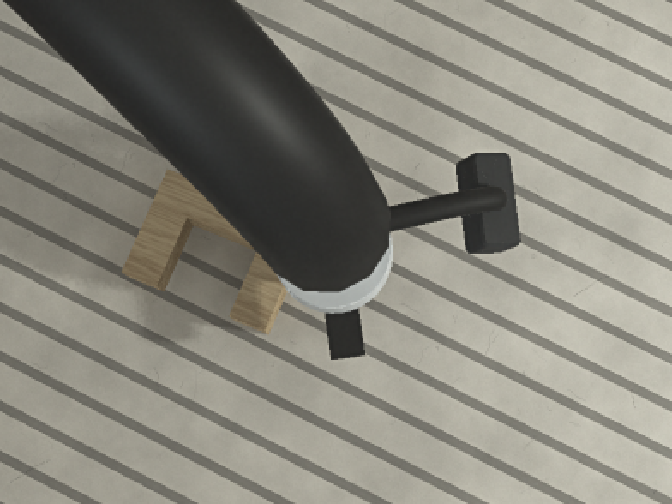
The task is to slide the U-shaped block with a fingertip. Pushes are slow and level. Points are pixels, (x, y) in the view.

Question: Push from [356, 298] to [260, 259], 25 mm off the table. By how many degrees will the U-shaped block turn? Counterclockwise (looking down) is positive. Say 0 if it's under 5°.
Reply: 0
